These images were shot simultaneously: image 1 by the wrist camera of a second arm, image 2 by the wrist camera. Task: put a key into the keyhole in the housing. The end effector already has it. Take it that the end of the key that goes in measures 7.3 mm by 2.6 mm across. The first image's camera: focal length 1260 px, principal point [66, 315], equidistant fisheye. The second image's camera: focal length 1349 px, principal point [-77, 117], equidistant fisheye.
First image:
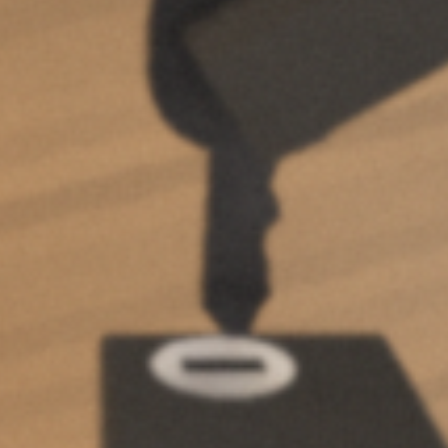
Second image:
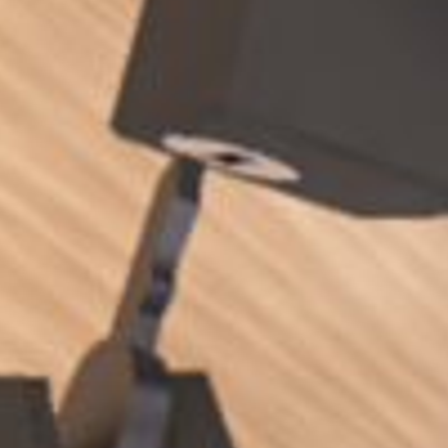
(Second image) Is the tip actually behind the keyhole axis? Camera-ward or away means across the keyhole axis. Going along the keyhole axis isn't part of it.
No
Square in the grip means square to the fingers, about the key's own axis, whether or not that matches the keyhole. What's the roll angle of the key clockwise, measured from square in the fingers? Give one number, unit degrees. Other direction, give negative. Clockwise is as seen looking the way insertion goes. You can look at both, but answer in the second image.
9
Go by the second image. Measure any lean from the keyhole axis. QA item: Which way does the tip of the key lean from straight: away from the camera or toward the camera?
The tip leans 2° away from the camera.
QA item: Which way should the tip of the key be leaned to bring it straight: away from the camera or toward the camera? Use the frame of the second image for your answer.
The tip should be leaned 2° toward the camera.
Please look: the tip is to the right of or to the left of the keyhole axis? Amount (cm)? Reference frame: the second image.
0.36 cm left
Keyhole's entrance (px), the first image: [223, 365]
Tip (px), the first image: [235, 333]
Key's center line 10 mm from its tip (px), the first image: [242, 234]
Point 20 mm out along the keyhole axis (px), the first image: [233, 158]
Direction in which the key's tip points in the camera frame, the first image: [-0.02, 0.94, 0.34]
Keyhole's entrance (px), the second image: [230, 158]
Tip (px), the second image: [190, 156]
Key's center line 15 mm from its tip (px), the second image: [142, 312]
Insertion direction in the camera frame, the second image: [0.29, -0.95, 0.12]
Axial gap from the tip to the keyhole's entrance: 0.13 cm
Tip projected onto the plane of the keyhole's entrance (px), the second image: [194, 143]
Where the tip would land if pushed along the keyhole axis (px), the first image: [234, 346]
